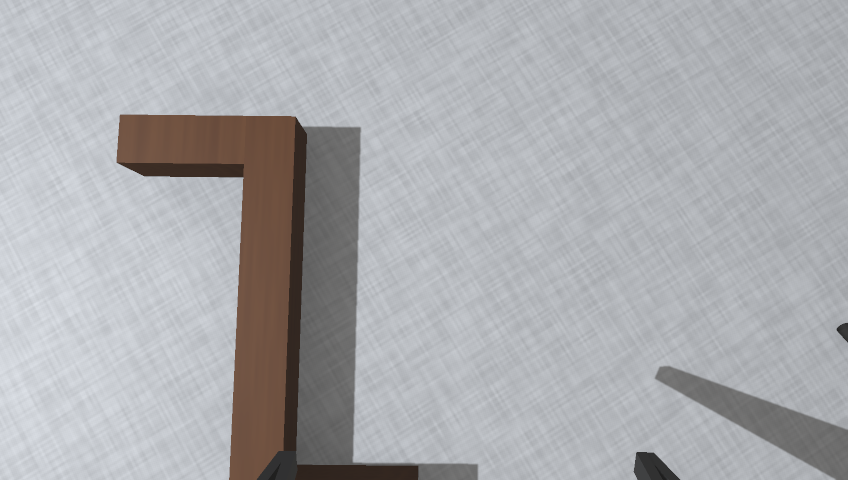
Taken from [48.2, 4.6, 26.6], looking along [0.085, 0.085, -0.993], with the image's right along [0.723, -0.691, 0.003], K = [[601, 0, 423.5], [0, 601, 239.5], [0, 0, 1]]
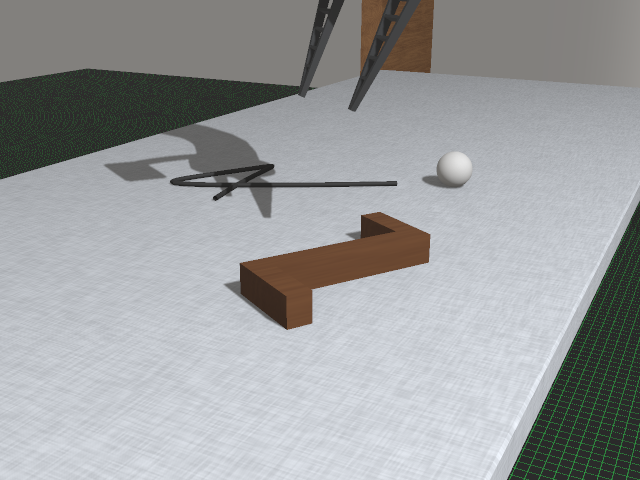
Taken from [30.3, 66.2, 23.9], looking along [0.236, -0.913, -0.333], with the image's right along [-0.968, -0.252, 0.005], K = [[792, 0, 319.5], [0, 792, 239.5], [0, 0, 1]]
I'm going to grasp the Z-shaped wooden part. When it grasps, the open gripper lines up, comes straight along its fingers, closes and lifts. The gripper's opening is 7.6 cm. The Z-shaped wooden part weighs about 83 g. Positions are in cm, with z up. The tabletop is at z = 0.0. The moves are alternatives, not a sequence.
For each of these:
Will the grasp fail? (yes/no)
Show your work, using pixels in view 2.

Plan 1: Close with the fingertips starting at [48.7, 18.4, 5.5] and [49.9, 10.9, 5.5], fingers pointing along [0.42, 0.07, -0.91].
Open fingertips: [235, 246] and [254, 213]
Their height above the table: 5.5 cm
Way in: clear.
Between the pads: nothing. They close 6.7 cm to the side of it.
Answer: yes

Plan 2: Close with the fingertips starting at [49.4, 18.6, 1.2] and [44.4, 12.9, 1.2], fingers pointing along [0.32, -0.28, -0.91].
Open fingertips: [225, 304] and [315, 281]
Their height above the table: 1.2 cm
Way in: clear.
The fingers overlap it by 1.6 cm from their tips.
Width at the pads: 2.0 cm
Once gripped, the pads press on it head-on.
Weight: about 83 g
Center of mass: [339, 262]
The pads can hold that.
Answer: no

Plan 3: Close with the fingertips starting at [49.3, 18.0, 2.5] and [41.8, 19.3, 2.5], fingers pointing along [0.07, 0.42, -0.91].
Open fingertips: [229, 283] and [328, 302]
Their height above the table: 2.5 cm
Way in: clear.
The fingers overlap it by 0.1 cm from their tips.
They meet a corner or a slope.
That's too steep for friction to hold.
Answer: yes

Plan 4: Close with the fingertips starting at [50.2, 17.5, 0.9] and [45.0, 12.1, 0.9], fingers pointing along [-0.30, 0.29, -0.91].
Open fingertips: [220, 301] and [311, 280]
Their height above the table: 0.9 cm
Way in: a finger hits the Z-shaped wooden part at [307, 255].
Answer: yes

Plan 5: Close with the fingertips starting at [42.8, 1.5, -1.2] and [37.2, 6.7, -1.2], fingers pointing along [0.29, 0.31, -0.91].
Open fingertips: [366, 261] and [420, 289]
Their height above the table: -1.2 cm
Way in: a finger hits the Z-shaped wooden part at [384, 217].
Answer: yes
